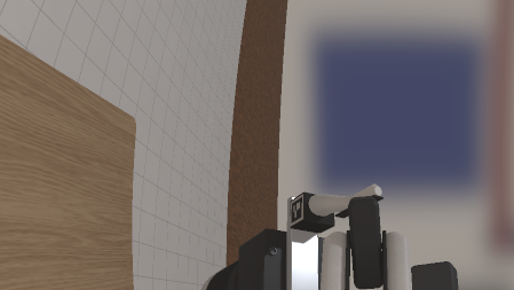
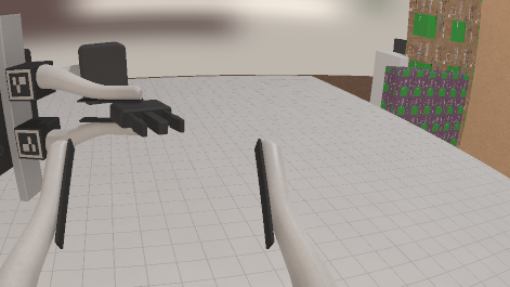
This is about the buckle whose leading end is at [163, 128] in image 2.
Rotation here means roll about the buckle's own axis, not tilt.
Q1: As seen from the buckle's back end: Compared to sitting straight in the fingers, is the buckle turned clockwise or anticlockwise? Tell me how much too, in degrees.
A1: Anticlockwise, 4°
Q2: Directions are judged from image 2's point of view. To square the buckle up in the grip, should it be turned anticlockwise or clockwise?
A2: Anticlockwise
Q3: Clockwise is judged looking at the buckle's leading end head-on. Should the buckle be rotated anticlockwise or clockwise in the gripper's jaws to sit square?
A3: Anticlockwise
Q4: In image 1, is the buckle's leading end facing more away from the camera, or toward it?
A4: Away
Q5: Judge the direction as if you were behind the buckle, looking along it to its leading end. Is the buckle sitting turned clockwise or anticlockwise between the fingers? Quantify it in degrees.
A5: Anticlockwise, 4°
